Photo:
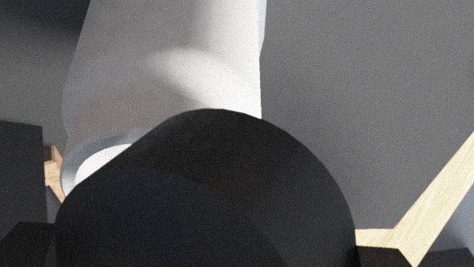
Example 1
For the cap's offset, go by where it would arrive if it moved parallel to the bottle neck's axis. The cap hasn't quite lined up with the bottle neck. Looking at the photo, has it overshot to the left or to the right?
It has overshot to the right.
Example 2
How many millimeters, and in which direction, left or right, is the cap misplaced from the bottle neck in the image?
20 mm, right
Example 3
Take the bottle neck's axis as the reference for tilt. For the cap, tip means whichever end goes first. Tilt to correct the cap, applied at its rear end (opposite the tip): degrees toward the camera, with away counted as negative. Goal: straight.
-21.1°
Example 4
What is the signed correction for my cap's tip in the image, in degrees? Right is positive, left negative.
-25.2°
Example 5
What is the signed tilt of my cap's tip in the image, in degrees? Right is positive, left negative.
25.2°
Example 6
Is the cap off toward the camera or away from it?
toward
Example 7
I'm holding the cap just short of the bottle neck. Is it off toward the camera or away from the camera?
It's off toward the camera.
